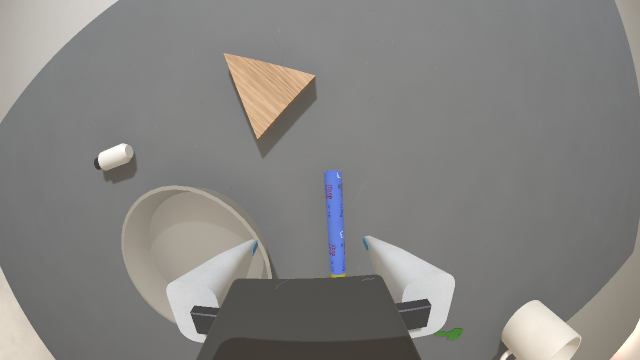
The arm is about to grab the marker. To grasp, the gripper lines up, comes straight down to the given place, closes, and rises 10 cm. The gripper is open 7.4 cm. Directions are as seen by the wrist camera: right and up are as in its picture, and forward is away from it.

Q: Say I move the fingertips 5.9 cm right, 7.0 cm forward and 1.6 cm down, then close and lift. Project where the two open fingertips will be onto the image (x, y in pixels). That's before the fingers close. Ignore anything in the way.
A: (336, 242) and (409, 237)

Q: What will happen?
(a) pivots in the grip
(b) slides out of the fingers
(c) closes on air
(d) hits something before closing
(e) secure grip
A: d

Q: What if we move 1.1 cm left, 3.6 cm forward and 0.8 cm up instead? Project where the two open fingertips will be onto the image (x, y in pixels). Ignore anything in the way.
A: (254, 222) and (343, 220)

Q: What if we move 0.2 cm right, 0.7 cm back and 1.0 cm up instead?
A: (258, 230) and (368, 227)
